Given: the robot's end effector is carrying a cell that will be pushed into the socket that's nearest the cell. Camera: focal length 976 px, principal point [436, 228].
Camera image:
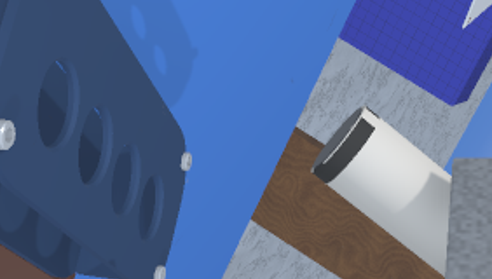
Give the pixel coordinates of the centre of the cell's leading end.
[336, 137]
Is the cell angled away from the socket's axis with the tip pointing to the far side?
no
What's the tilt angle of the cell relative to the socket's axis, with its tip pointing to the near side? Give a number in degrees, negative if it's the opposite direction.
16
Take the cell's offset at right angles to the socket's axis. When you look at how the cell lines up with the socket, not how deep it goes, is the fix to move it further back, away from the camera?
Yes
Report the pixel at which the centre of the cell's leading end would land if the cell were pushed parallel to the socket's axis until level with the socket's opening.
[55, 97]
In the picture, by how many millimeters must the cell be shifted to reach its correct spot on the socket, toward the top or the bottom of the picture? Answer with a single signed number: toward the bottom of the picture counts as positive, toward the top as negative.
+1.1 mm
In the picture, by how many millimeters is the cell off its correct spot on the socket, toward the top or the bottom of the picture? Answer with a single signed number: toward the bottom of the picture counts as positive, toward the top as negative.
-1.1 mm
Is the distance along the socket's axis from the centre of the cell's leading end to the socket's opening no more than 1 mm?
no
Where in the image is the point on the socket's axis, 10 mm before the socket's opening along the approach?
[117, 113]
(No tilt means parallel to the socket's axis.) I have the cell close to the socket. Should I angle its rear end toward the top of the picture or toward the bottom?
Top
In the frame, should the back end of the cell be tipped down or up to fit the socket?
up
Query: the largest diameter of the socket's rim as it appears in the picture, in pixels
87 px
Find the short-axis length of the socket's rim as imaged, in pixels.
37 px
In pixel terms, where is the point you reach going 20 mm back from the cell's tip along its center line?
[427, 210]
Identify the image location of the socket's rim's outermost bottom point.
[54, 148]
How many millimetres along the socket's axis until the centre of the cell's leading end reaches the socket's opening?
47.9 mm
